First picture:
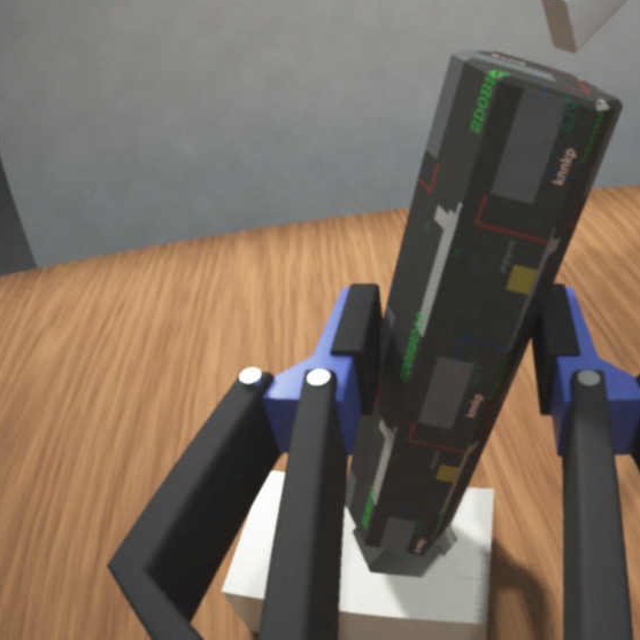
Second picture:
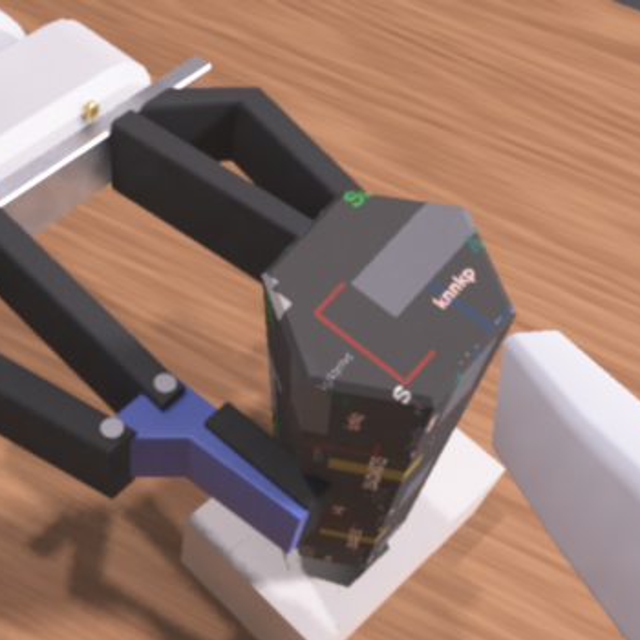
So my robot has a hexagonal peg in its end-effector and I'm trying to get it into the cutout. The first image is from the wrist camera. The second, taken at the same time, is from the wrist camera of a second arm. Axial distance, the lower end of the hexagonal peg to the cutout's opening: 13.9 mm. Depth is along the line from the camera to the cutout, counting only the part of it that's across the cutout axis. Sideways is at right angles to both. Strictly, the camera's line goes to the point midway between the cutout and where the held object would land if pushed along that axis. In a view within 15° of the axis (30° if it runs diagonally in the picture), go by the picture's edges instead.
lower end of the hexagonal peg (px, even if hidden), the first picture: (397, 513)
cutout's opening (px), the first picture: (404, 535)
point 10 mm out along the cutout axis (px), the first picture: (401, 520)
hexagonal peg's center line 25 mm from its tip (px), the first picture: (412, 466)
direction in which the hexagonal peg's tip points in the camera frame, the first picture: [-0.27, 0.81, 0.52]
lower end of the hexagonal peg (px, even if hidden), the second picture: (341, 509)
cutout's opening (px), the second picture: (329, 530)
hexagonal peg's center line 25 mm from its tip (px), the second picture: (345, 488)
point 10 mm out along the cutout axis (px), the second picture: (335, 516)
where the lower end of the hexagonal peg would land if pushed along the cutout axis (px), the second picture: (332, 528)
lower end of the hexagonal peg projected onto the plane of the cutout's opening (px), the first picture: (401, 535)

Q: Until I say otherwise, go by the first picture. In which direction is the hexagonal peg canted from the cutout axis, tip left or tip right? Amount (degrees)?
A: 15.9° left

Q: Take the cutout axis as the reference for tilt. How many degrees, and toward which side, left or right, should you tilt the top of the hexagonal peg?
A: 15.9 degrees, left

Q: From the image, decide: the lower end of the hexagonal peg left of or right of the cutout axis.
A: left

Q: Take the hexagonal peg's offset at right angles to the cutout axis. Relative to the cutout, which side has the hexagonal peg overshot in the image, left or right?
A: Left

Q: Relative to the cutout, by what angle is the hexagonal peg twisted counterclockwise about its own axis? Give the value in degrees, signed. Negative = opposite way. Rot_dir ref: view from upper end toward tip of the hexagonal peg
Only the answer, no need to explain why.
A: +3.7
